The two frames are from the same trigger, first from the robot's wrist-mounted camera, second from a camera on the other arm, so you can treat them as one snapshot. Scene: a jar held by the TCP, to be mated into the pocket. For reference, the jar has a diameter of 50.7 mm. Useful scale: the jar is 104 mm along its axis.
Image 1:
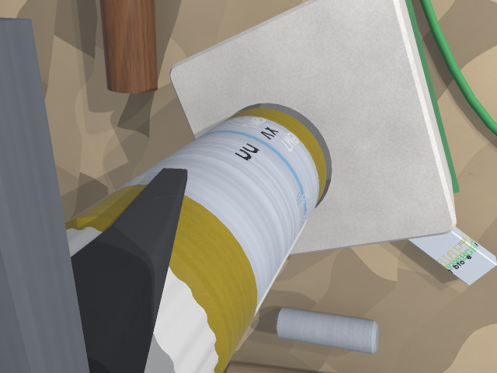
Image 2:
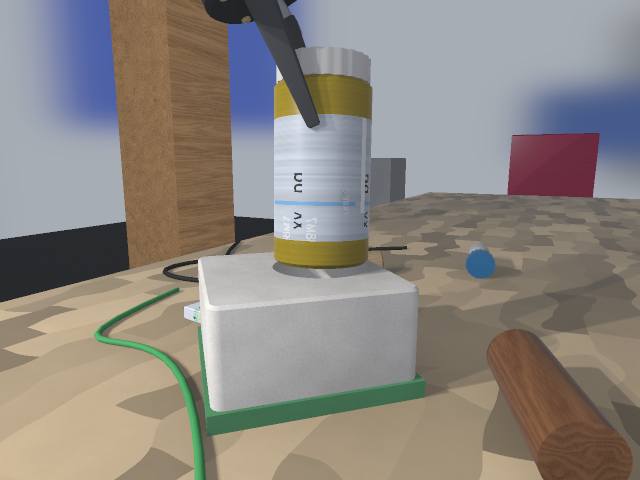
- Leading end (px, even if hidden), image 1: (267, 166)
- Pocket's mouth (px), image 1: (269, 165)
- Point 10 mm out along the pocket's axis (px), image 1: (261, 173)
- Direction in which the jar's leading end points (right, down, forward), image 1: [0.40, -0.42, 0.82]
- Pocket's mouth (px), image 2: (321, 265)
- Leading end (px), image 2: (321, 260)
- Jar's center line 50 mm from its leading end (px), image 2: (322, 167)
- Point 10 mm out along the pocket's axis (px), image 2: (321, 247)
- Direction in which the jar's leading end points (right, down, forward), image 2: [-0.01, 0.99, 0.12]
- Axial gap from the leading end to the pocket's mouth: 2.7 mm
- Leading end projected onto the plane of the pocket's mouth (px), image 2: (321, 265)
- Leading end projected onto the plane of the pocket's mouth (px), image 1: (269, 164)
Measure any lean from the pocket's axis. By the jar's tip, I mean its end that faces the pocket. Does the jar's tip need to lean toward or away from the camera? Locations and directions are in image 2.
It needs to lean away from the camera.
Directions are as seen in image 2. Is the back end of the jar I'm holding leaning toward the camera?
No.
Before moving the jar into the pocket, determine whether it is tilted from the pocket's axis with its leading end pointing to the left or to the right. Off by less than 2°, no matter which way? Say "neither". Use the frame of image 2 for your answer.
neither
